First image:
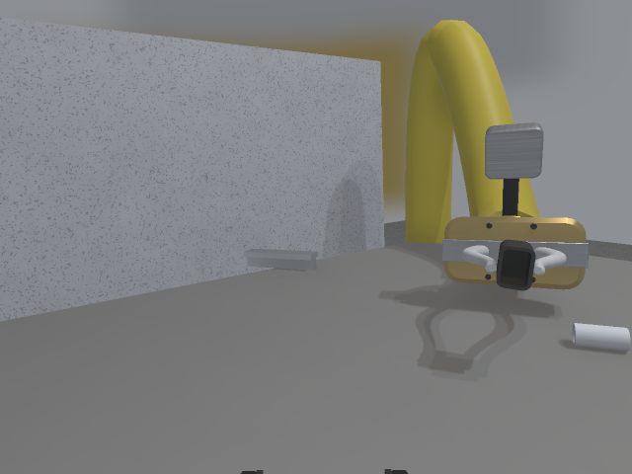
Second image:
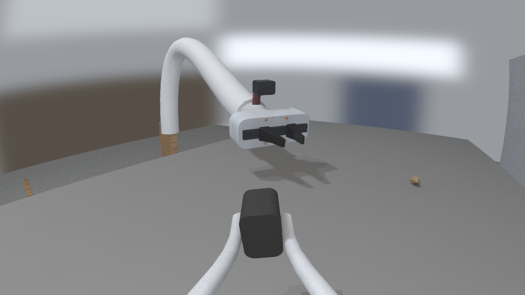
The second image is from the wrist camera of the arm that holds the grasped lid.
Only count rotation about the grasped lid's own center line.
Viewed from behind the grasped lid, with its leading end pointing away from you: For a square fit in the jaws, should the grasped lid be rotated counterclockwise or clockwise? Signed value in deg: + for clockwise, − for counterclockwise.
6

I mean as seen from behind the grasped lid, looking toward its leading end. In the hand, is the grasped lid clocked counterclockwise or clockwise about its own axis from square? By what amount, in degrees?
6° counterclockwise

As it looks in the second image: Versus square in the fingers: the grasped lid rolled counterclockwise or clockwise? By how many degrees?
6° counterclockwise
